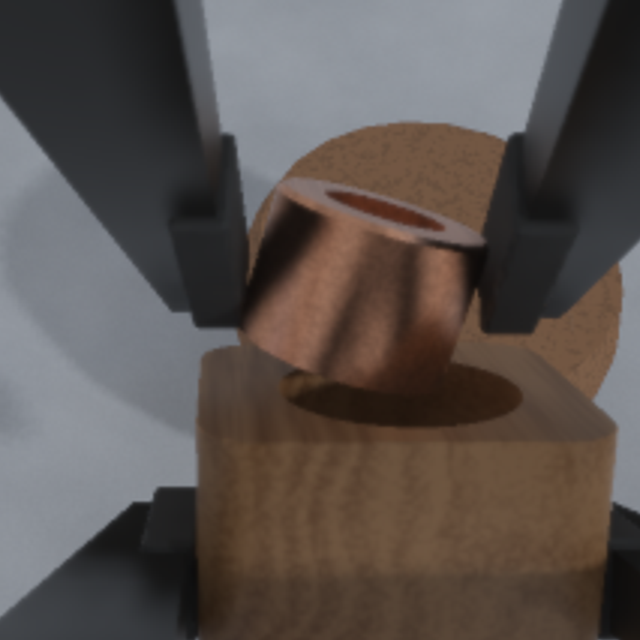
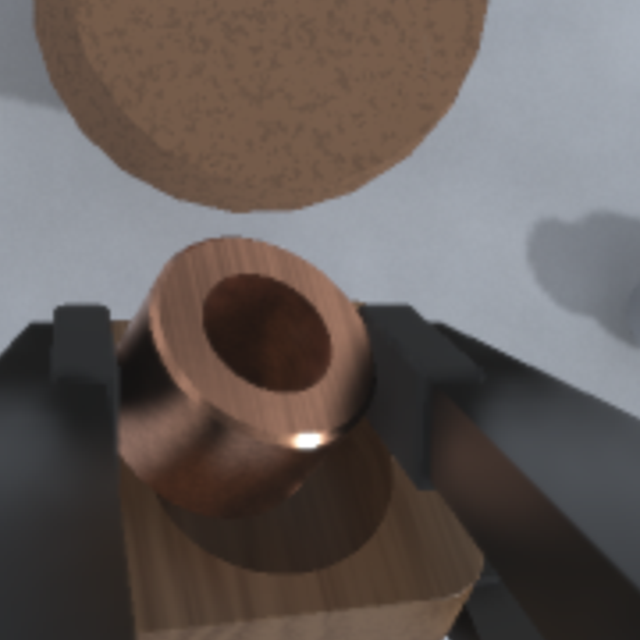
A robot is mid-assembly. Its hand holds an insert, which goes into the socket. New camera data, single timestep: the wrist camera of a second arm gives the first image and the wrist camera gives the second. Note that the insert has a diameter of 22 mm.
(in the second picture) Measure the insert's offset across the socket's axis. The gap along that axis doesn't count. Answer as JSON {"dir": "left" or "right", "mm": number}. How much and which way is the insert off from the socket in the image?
{"dir": "left", "mm": 7}

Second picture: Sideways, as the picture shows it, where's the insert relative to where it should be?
Too far left

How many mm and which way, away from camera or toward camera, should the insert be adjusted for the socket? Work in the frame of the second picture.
1 mm toward the camera.

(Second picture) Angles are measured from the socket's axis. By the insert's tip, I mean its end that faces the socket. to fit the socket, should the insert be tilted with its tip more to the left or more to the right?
right

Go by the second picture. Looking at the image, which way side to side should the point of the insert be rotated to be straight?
Right

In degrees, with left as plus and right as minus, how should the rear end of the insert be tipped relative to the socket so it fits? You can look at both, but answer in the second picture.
+16°
